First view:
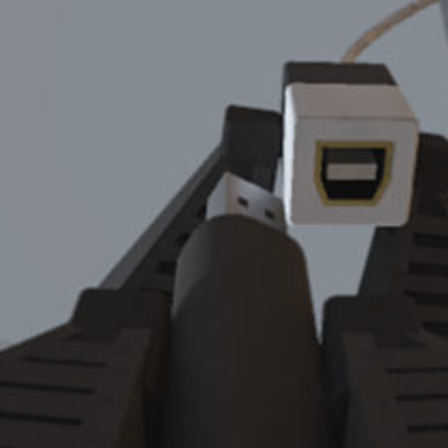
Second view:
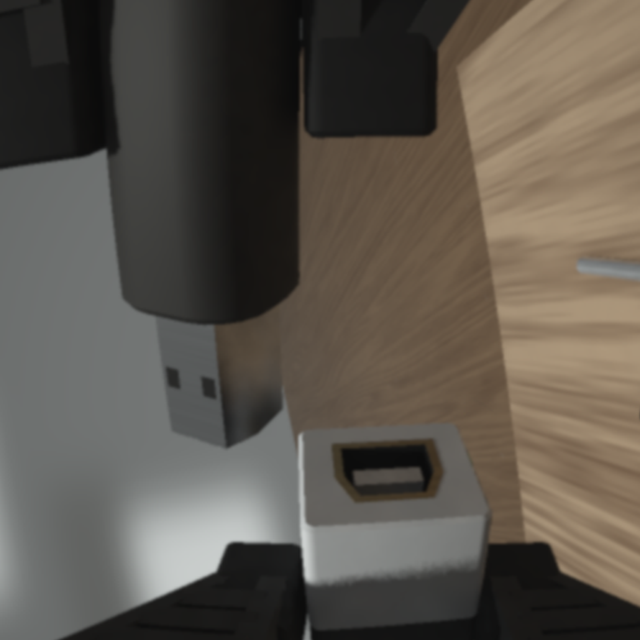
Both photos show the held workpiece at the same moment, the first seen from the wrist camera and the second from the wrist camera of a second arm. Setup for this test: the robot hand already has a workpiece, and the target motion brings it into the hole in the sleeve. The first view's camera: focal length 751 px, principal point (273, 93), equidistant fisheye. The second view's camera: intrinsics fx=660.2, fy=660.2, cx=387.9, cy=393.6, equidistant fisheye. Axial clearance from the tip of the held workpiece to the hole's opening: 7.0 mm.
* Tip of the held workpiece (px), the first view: (240, 207)
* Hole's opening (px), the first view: (352, 174)
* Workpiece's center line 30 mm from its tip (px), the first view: (245, 376)
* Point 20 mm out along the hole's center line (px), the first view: (376, 254)
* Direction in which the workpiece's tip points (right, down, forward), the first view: [-0.05, -0.37, 0.93]
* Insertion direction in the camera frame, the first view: [-0.03, -0.33, 0.94]
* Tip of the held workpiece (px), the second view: (222, 420)
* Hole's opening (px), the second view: (388, 469)
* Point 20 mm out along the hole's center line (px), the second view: (393, 264)
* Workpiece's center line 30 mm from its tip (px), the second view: (200, 54)
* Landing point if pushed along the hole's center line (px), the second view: (231, 485)
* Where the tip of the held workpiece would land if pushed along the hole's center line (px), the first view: (240, 182)
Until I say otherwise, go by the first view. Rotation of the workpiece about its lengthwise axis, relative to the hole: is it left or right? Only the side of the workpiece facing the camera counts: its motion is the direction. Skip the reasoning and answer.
Right
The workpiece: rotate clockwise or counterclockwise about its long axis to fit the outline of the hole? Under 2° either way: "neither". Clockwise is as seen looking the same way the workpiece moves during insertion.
Counterclockwise
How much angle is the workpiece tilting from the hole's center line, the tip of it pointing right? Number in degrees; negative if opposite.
-1
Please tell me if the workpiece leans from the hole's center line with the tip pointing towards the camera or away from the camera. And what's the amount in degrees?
Towards, 2°
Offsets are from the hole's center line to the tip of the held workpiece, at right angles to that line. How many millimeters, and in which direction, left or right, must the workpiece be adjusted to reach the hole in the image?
14.7 mm, right
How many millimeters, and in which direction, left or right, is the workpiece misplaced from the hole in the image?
14.7 mm, left
